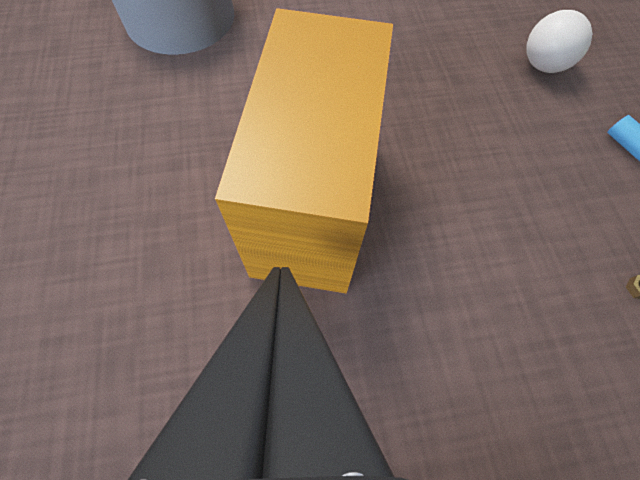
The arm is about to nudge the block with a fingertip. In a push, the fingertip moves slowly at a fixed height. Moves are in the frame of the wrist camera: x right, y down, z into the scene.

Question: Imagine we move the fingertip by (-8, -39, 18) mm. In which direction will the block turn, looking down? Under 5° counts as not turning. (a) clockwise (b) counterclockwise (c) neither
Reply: a

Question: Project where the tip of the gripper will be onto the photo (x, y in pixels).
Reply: (267, 190)

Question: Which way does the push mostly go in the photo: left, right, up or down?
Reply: up

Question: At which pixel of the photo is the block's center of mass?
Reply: (314, 162)

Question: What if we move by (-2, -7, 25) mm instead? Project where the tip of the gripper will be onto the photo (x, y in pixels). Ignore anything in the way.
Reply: (283, 262)

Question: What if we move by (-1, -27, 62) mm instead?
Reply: (291, 222)
